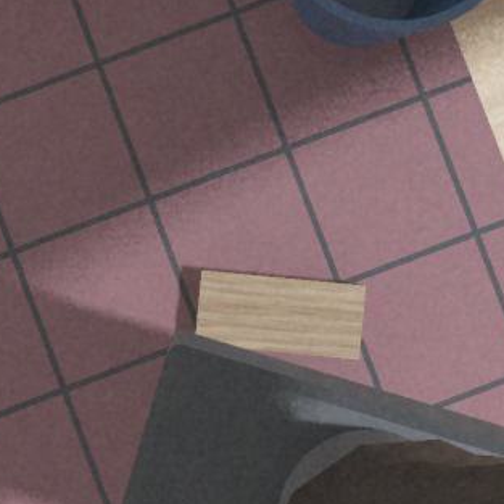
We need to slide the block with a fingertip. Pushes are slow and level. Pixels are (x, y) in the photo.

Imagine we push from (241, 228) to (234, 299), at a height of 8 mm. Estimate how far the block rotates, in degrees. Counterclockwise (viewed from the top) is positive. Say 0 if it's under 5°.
22
